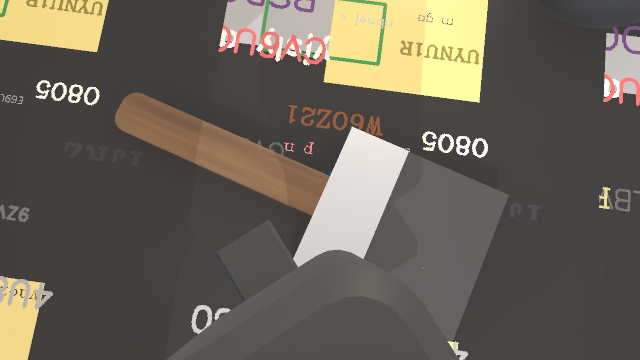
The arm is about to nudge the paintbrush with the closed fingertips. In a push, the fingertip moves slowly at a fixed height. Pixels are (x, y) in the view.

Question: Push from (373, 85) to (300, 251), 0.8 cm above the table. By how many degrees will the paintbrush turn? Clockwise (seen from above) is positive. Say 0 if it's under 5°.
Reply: -35
